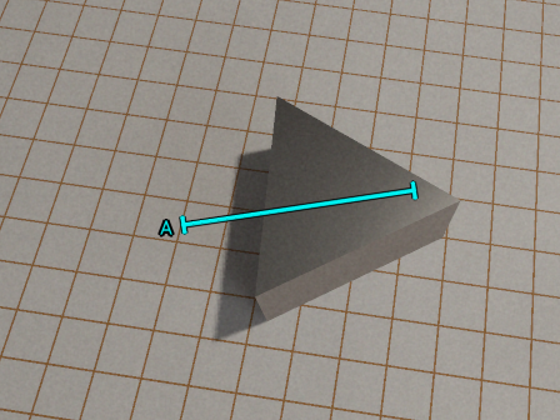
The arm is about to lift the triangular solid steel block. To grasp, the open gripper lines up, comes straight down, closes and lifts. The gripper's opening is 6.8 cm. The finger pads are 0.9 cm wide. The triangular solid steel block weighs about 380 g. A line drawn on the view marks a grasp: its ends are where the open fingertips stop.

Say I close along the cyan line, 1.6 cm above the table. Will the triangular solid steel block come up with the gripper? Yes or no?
No
